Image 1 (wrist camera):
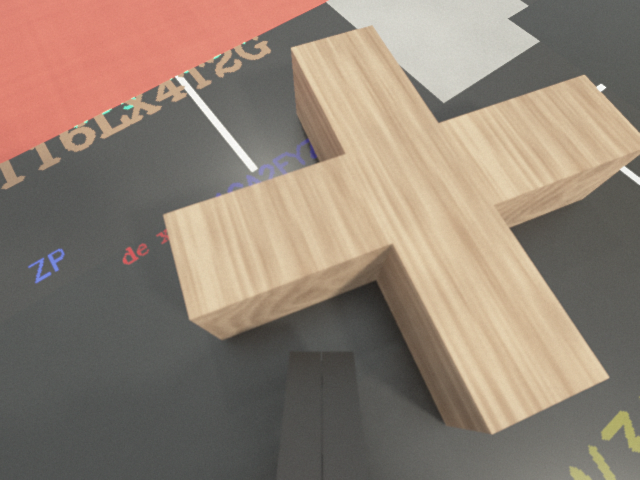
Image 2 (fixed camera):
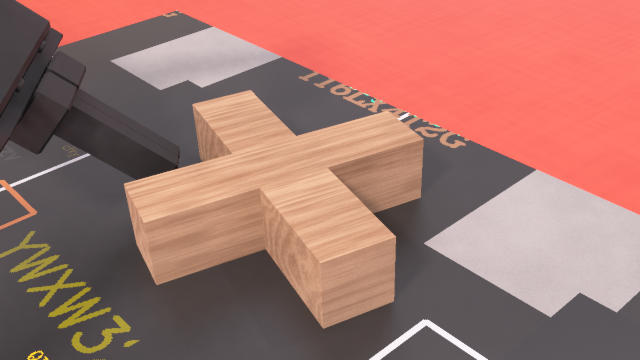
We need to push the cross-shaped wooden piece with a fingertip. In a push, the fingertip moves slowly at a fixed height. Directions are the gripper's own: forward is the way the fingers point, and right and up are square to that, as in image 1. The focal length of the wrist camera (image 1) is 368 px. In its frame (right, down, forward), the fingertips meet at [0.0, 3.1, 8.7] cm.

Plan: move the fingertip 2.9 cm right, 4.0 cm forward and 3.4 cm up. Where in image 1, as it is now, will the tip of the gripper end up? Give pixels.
[418, 182]

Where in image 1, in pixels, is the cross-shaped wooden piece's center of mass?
[405, 205]

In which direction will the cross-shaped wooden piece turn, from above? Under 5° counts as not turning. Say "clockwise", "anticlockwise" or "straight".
straight

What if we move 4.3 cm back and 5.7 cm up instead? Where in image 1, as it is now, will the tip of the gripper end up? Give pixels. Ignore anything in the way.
[320, 212]
